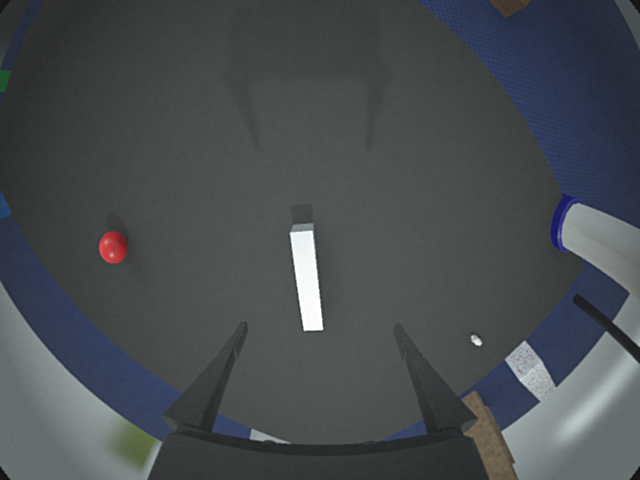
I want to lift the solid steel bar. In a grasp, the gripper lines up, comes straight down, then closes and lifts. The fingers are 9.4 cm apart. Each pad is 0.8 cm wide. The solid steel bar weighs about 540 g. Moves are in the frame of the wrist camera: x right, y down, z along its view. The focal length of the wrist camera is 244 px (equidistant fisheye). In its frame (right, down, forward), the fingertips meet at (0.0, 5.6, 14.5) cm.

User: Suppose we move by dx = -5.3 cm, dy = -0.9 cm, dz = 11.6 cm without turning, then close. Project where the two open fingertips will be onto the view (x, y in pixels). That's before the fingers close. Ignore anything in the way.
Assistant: (232, 281) and (314, 283)

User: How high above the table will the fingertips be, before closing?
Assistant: 2.0 cm

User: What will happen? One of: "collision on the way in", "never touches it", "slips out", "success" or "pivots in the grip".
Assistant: collision on the way in

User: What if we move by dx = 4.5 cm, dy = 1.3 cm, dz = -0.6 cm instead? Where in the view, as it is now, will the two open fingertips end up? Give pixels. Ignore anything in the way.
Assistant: (316, 350) and (454, 340)

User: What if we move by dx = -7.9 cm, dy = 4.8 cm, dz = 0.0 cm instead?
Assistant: (161, 370) and (273, 389)

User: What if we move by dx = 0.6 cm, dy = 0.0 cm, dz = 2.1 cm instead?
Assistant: (264, 316) and (393, 317)

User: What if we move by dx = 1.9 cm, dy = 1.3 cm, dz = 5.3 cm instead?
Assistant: (287, 320) and (395, 319)
